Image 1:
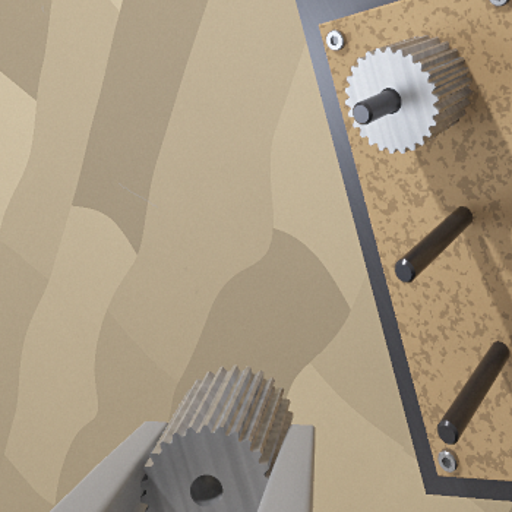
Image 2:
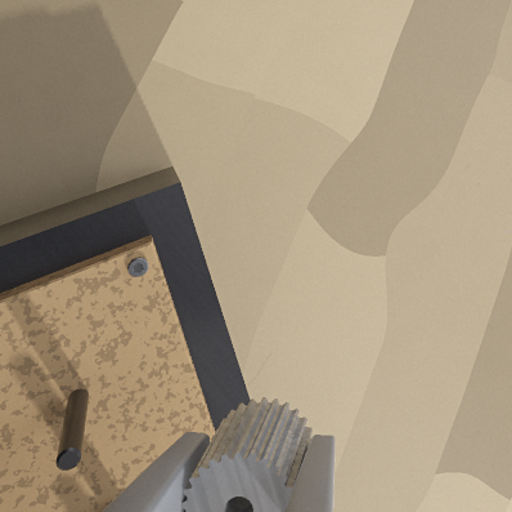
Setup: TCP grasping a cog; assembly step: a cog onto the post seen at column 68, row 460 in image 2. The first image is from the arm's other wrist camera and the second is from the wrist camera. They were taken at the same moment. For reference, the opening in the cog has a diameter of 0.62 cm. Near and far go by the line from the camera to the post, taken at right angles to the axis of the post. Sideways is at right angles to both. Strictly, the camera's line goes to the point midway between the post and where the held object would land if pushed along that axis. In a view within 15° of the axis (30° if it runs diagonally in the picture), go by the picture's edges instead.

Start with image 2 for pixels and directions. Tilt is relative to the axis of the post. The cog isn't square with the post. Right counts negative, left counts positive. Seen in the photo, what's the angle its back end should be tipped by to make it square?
-27°
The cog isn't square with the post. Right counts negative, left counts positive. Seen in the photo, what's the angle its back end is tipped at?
27°
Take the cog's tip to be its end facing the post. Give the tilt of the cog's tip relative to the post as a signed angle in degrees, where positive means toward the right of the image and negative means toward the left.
+27°
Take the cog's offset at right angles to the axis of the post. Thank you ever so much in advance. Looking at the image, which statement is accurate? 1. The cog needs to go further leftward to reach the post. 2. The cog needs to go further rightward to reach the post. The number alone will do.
1
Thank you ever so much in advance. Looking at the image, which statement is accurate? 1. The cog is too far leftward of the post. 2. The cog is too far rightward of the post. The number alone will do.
2
